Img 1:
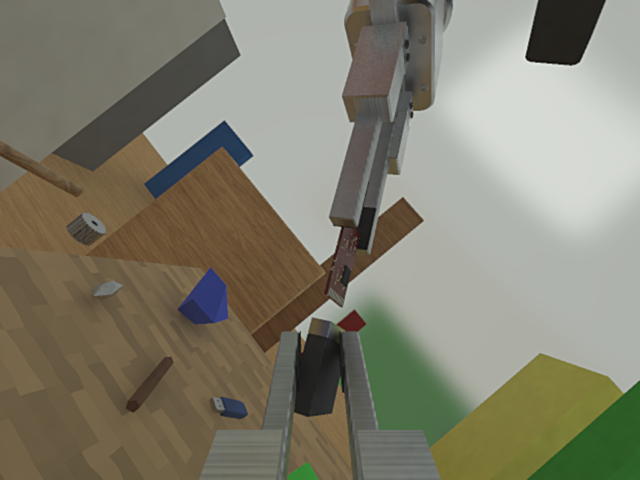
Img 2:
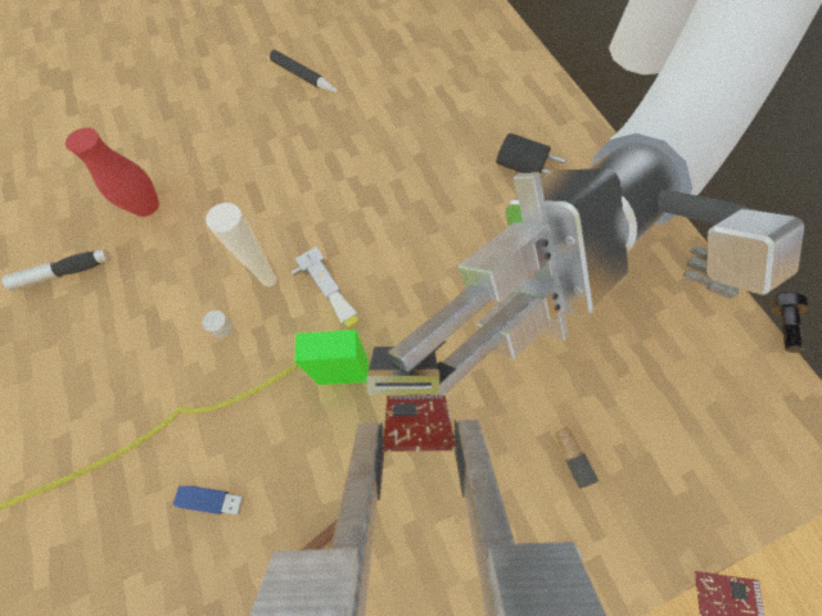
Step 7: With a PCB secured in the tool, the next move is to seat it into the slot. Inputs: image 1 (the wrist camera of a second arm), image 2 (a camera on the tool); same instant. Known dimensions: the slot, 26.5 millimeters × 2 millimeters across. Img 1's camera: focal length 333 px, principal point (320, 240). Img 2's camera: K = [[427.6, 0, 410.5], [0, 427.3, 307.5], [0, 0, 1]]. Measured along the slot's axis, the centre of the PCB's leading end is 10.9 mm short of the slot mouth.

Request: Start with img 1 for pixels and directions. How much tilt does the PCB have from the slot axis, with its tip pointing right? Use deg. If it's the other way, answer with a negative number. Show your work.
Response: Tip at (333, 301)
30 mm back along its center line: (348, 244)
If it were straight, that would be at (347, 244)
The difference has a component of 0.3 px right
At about 1.96 px/mm, that's 0.3 / 1.96 = 0.2 mm
Its tail end leans asin(0.2 / 30) = 0° that way
=> 0
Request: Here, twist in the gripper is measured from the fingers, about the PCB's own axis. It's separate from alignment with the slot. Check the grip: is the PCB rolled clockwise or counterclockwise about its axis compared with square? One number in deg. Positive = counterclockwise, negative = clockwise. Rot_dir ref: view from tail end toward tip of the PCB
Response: -2
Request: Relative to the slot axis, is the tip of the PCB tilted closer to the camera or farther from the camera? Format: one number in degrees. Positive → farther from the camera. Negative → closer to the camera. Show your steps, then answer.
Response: Tip at (333, 301)
30 mm back along its center line: (348, 244)
If it were straight, that would be at (347, 244)
The difference has a component of 0.4 px closer to the camera
At about 0.67 px/mm, that's 0.4 / 0.67 = 0.6 mm
Its tail end leans asin(0.6 / 30) = 1° that way, so its tip points farther from the camera
=> 1
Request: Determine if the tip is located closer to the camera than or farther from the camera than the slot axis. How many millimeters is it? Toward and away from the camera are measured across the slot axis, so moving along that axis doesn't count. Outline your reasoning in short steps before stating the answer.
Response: Img 1: tip at (333, 301), slot at (332, 326)
Img 2: tip at (416, 396), slot at (403, 385)
Let g be the gap along the axis, d the offset away from img 1's camera, and s the offset to the right in img 1
s ≈ -2.0 mm
In img 1 it looks 11.4 mm out along the axis: 0.99 g - 0.11 d = 11.4
In img 2 it looks 5.9 mm across the axis (right is positive): -0.93 d - 0.36 s = 5.9
Solving: g = 10.9 mm, d = -5.6 mm
=> closer, 5.6 mm
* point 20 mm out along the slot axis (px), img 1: (341, 286)
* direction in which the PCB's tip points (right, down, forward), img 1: [-0.25, 0.91, -0.32]
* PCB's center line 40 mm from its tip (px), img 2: (419, 448)
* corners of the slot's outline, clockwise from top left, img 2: (375, 383), (431, 383), (431, 386), (375, 387)
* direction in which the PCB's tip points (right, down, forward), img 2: [-0.02, -0.27, 0.96]
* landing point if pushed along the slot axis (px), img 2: (415, 385)
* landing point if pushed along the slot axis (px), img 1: (328, 323)
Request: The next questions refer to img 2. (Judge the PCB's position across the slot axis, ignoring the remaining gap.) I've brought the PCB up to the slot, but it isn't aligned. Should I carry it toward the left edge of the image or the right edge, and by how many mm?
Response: The left edge, 5.9 mm
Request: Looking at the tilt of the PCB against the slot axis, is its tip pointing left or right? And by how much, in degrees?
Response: left, 1°
